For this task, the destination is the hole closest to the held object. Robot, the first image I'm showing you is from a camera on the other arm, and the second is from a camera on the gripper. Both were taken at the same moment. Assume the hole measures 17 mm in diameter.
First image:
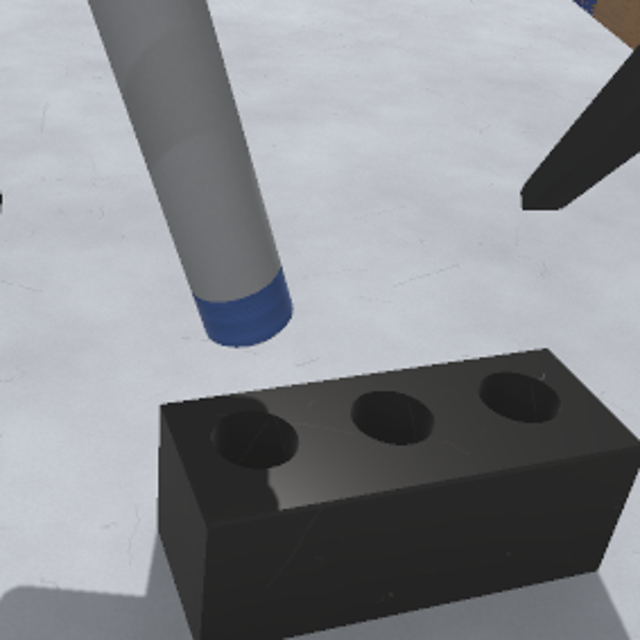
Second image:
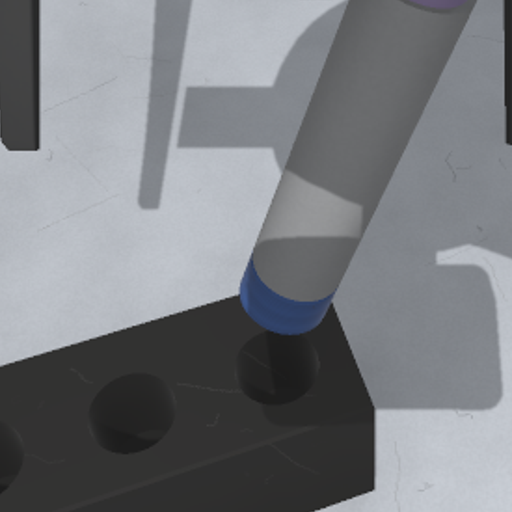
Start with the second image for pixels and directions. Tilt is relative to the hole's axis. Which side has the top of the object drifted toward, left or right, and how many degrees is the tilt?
Right, 19°
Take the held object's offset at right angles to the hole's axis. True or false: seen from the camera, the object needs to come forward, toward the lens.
False
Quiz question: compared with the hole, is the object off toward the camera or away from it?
Toward it
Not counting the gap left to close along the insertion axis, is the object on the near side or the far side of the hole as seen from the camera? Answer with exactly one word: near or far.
near
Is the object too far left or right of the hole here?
right
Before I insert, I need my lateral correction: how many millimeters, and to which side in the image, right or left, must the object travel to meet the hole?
3 mm, left
